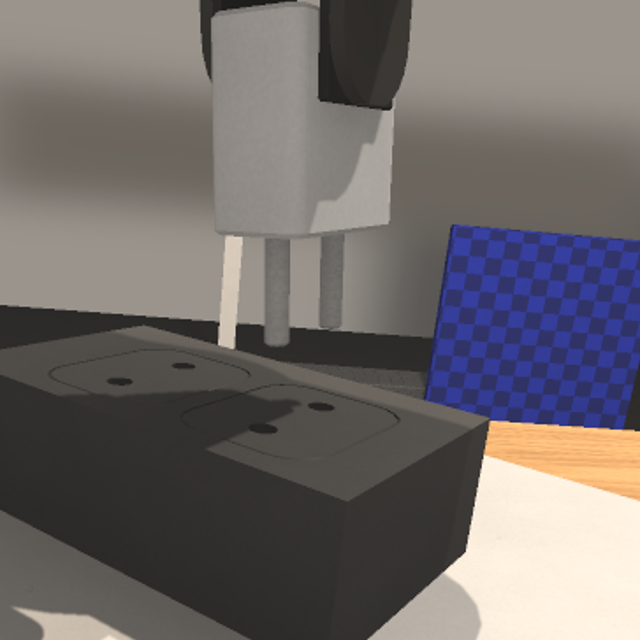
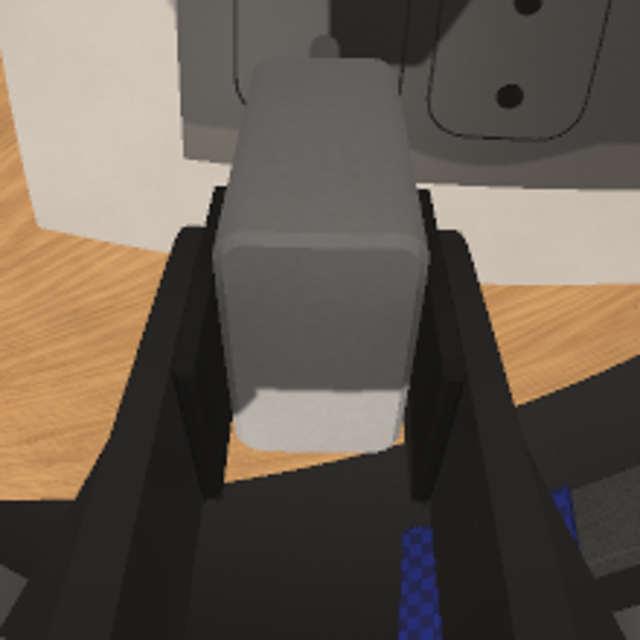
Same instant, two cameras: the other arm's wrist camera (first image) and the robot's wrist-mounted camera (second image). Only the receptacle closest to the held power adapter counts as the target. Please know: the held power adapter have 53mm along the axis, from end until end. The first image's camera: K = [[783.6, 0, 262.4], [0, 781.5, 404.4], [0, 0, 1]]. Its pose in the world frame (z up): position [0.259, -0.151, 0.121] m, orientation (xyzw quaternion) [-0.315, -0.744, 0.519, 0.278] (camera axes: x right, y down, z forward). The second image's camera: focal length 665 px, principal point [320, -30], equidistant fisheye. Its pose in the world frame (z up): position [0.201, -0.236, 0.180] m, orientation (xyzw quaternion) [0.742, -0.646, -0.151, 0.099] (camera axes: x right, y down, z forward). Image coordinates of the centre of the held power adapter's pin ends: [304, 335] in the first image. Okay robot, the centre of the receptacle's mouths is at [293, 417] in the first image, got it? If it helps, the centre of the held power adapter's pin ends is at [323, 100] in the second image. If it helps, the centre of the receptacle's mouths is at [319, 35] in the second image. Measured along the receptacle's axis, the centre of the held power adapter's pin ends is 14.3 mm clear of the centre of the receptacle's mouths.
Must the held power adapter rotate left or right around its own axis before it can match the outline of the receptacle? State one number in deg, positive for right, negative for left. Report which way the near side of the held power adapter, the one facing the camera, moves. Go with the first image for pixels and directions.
-2
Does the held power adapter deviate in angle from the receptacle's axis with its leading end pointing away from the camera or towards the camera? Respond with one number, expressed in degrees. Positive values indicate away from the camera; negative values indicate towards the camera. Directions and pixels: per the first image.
-1
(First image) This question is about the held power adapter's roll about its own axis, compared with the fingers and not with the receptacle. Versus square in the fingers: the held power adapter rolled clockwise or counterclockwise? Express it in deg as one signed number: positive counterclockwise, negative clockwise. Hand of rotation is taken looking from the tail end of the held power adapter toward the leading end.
0
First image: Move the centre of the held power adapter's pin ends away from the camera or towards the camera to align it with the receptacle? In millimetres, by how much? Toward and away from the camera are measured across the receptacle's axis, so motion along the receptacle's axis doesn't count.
5.0 mm towards
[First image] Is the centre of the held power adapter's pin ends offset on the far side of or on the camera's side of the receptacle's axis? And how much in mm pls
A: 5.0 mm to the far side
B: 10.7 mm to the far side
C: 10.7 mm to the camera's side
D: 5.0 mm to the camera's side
A
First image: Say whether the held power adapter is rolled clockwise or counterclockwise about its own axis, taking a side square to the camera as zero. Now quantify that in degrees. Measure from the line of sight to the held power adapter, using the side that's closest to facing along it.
31° clockwise
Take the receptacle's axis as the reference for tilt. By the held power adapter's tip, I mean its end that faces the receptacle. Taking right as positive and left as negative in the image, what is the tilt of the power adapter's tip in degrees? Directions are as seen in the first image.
5°
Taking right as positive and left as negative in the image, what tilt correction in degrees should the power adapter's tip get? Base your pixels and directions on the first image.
-5°
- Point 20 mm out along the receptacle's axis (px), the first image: [304, 310]
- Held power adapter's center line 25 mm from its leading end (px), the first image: [307, 195]
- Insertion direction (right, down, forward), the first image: [-0.09, 0.95, 0.31]
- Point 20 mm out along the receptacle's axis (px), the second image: [306, 93]
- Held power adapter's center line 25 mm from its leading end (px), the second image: [321, 197]
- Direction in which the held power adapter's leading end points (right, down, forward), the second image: [0.01, -0.32, 0.95]
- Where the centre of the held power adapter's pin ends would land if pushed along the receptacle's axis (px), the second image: [330, 58]
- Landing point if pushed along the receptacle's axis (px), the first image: [297, 409]
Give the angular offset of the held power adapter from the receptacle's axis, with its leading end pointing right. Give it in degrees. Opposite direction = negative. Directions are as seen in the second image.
-4
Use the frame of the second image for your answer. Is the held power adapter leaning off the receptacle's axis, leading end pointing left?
Yes
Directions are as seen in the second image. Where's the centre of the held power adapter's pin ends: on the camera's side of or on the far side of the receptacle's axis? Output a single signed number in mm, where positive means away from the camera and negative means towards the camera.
4.2
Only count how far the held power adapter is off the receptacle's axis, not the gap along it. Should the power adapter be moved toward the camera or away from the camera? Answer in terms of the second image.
toward the camera
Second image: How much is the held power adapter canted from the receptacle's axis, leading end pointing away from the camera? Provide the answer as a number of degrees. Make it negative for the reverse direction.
2
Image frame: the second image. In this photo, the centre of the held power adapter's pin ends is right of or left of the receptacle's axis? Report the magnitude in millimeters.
2.7 mm right
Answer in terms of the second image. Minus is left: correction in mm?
-2.7 mm
